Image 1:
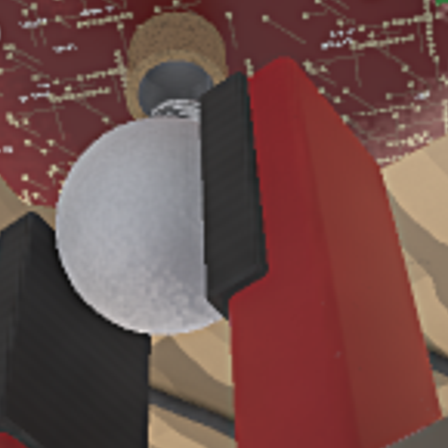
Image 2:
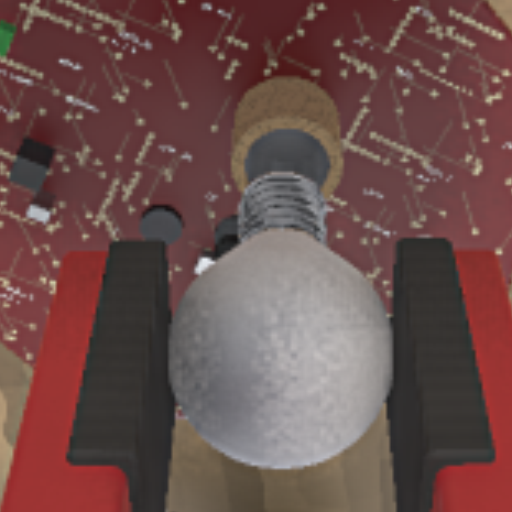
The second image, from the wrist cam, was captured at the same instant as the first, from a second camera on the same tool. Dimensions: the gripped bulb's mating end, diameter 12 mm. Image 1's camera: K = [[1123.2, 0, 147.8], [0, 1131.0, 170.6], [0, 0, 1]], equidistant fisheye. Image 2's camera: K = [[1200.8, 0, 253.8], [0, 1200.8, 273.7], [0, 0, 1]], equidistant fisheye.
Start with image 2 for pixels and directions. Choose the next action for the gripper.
Tilt the gripped bulb's rear end 9 deg to the near side, pivoting on its leading end. Move the gripped bulb 0.7 mm right and 0.7 mm to the far side. Then push it straight in.
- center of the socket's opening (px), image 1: x=176, y=94
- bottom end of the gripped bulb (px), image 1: x=183, y=133
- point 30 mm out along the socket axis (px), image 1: x=176, y=208
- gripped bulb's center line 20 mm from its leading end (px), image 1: x=170, y=196
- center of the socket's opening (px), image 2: x=287, y=165
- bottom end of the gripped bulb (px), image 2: x=282, y=202
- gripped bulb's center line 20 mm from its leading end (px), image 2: x=281, y=307
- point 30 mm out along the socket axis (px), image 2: x=288, y=286
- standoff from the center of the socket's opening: 11.2 mm
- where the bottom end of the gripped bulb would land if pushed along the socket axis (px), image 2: x=282, y=161
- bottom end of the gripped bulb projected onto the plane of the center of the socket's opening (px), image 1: x=183, y=95
